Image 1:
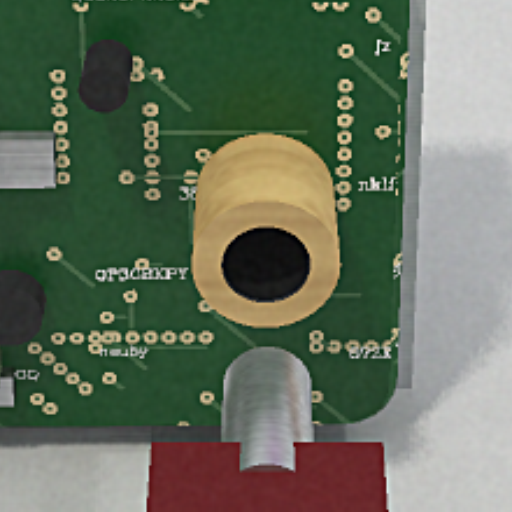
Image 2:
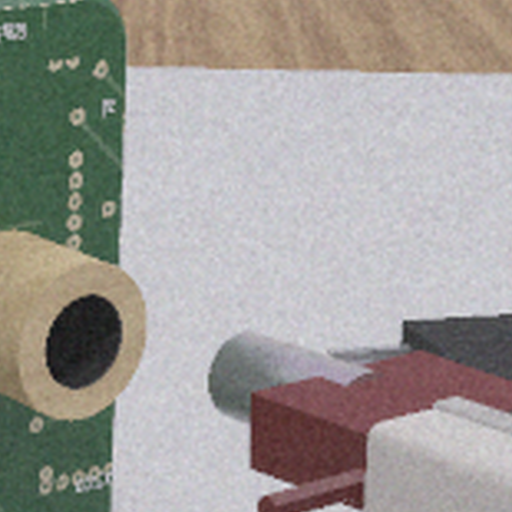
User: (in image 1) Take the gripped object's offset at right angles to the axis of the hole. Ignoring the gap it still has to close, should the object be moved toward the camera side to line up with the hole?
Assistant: No

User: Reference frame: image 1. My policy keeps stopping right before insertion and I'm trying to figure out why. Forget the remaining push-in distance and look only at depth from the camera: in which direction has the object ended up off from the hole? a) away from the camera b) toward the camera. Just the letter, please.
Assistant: b

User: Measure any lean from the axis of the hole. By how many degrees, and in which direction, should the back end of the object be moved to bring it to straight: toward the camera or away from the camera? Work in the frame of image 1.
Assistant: 2.3°, away from the camera

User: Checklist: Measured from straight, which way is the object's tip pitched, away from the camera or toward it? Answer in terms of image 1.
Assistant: The tip is pitched 2.3° away from the camera.
